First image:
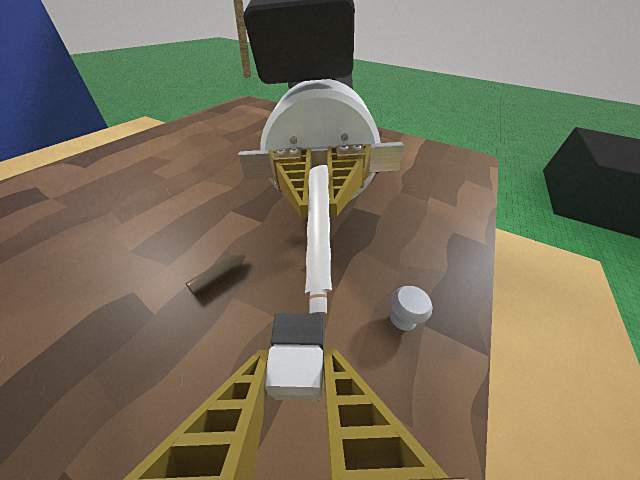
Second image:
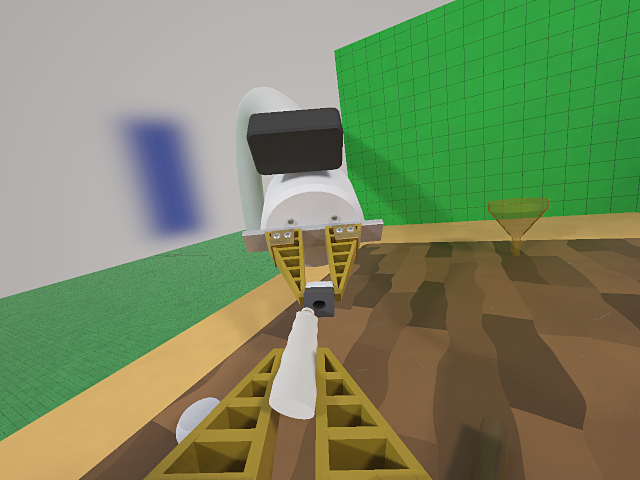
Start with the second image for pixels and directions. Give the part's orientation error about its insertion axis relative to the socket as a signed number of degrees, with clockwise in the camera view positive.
20°
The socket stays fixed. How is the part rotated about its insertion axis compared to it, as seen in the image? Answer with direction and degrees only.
clockwise 20 degrees
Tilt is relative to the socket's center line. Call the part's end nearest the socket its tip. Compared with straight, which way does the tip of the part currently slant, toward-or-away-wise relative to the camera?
Away from the camera
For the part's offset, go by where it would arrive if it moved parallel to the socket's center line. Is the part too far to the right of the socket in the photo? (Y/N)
N
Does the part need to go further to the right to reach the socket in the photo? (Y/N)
Y
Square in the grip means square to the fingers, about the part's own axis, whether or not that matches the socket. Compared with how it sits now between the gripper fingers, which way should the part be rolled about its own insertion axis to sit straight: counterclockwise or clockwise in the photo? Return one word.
counterclockwise
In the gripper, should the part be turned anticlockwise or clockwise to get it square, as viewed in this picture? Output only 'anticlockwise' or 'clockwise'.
anticlockwise
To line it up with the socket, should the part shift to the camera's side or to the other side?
the camera's side
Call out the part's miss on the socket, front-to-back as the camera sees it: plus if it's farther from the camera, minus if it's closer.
+3.4 mm
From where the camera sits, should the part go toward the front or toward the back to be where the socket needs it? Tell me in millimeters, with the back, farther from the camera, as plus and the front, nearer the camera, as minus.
-3.4 mm
